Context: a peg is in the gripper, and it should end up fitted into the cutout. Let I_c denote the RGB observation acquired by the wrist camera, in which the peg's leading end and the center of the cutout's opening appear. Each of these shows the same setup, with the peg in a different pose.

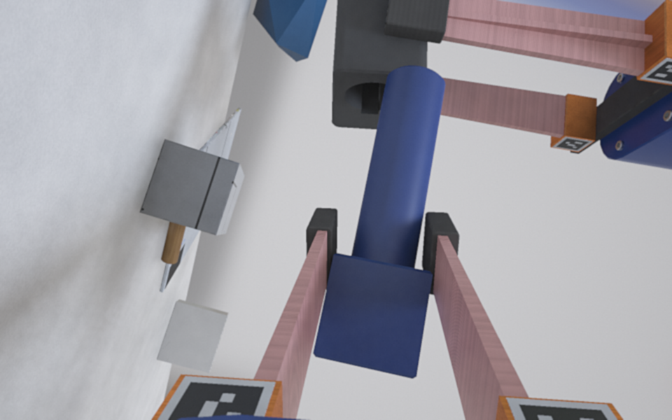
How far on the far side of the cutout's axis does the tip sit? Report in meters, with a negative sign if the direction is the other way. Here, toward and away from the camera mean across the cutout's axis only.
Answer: -0.0191
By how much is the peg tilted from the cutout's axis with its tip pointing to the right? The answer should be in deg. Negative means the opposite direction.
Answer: 9
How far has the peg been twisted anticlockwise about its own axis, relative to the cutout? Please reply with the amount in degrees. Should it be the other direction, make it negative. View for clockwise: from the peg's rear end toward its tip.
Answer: 5
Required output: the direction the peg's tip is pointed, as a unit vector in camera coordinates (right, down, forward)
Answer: [0.20, -0.95, 0.23]

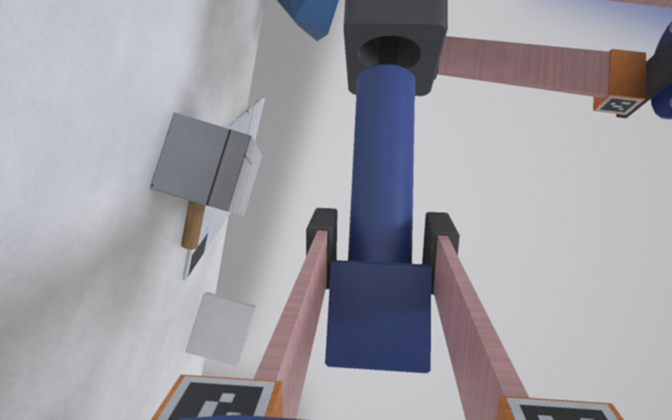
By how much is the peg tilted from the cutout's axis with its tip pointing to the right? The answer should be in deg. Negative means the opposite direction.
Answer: 0
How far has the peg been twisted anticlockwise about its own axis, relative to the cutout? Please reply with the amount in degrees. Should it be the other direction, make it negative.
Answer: 0
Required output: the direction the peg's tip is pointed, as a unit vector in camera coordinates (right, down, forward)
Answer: [0.06, -0.97, 0.25]

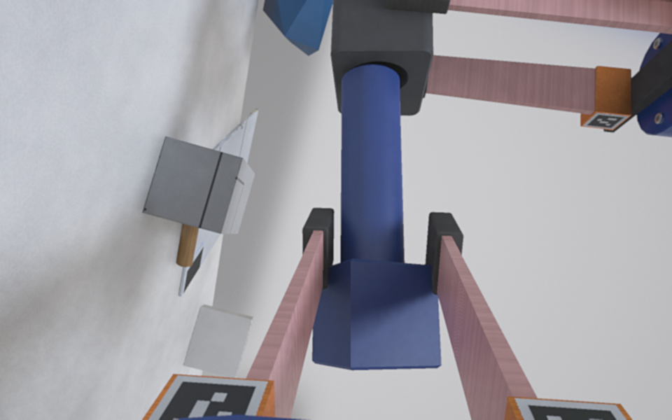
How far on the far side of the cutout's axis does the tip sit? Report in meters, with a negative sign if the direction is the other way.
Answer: -0.0039
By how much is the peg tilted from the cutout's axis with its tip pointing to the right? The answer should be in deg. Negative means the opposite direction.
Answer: -2
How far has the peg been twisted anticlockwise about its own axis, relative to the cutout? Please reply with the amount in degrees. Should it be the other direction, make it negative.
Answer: -27
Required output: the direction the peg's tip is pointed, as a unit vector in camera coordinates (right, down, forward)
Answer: [0.01, -0.97, 0.26]

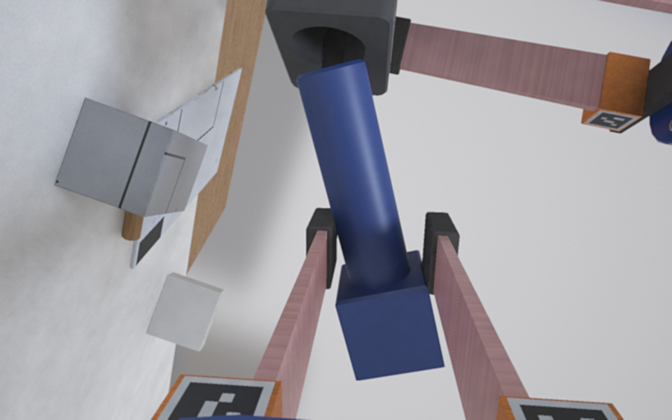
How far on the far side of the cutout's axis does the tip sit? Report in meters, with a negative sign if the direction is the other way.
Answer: -0.0018
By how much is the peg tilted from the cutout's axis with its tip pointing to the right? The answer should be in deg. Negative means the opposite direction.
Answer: -23
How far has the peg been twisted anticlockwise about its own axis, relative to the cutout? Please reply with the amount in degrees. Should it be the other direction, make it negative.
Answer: 2
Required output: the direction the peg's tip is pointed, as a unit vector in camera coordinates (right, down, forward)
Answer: [-0.24, -0.93, -0.28]

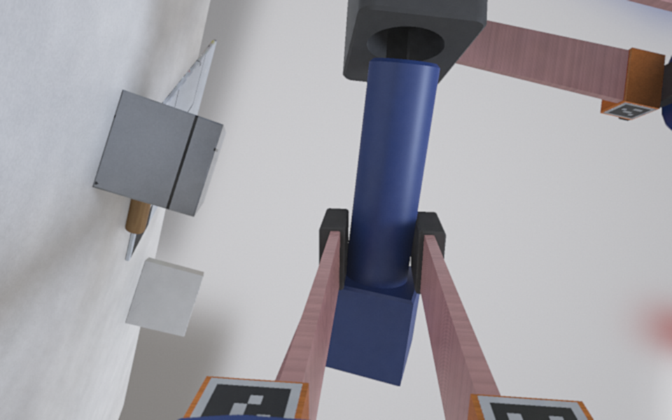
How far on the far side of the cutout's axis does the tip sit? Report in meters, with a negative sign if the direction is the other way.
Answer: -0.0008
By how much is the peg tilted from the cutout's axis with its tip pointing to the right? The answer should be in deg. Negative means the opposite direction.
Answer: 5
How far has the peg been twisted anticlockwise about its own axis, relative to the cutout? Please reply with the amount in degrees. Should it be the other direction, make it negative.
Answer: 20
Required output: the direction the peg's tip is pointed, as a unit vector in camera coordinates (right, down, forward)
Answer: [0.10, -0.96, -0.27]

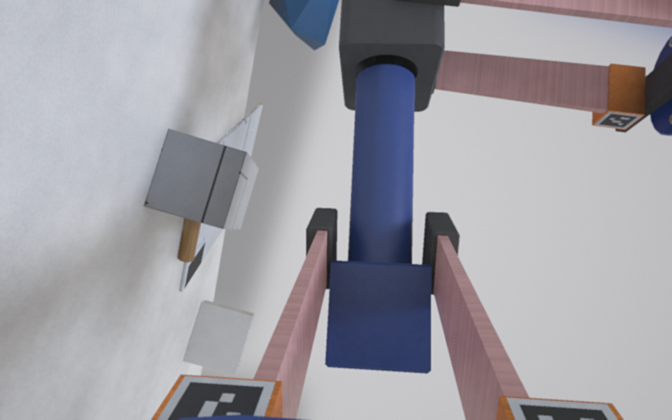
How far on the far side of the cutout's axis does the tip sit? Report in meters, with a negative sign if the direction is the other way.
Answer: 0.0000
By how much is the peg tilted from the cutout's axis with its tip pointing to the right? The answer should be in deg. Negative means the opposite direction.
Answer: 0
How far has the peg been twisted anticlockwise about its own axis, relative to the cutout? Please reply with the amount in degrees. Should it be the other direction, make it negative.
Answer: 0
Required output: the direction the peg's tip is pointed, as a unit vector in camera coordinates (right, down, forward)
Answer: [0.06, -0.97, 0.24]

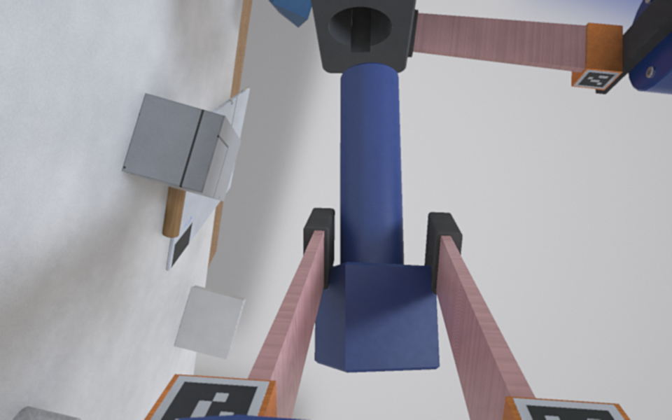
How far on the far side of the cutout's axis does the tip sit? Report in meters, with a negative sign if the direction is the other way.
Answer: 0.0042
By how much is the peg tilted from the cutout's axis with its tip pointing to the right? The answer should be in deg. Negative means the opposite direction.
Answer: -2
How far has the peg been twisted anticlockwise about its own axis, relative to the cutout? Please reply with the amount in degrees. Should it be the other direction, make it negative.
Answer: -23
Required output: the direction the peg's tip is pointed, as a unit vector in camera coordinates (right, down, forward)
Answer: [0.00, -0.97, 0.23]
